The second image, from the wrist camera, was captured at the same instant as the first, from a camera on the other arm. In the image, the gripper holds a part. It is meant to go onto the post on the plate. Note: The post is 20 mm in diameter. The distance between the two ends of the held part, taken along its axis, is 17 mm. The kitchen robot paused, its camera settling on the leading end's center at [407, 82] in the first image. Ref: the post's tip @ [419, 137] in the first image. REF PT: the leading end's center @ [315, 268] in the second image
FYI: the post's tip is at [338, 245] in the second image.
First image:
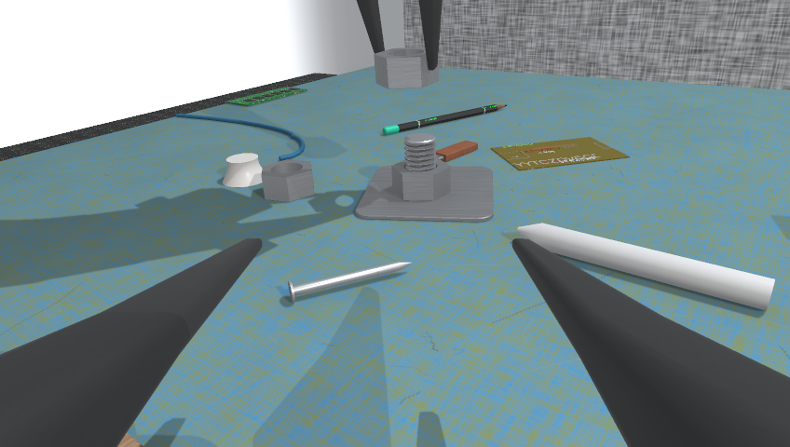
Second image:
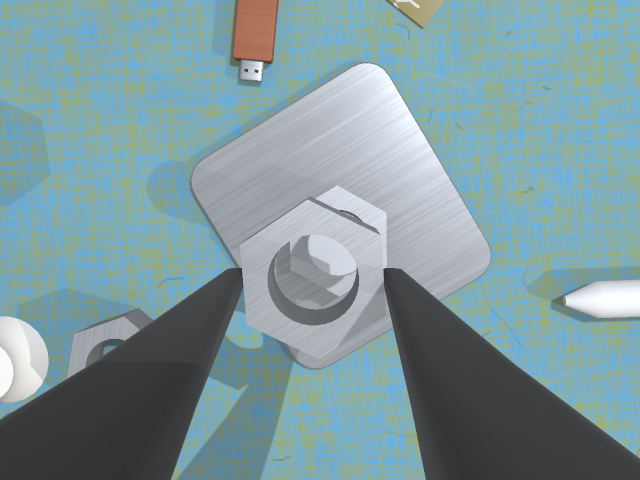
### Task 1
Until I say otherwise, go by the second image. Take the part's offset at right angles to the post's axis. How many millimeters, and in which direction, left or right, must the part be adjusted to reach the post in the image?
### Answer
6 mm, right
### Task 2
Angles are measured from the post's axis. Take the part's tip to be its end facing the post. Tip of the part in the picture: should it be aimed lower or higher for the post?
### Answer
lower
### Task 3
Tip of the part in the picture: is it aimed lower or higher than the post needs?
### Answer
higher
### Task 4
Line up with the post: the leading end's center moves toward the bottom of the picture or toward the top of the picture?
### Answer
Up
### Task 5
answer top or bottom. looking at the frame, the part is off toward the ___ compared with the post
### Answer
bottom
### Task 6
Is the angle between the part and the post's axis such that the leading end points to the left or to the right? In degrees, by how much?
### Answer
0°
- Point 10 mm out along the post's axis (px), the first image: [419, 121]
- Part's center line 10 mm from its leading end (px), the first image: [406, 64]
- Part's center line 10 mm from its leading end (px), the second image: [314, 275]
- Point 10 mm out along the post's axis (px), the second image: [338, 248]
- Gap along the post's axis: 33 mm
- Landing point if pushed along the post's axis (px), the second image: [319, 256]
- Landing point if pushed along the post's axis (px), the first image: [409, 137]
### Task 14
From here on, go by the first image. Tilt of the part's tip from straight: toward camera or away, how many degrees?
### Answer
Away, 2°
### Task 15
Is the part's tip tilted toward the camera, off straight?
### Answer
No.
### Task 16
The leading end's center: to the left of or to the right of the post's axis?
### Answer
Left
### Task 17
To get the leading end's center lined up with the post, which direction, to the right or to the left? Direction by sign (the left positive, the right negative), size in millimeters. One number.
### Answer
-7
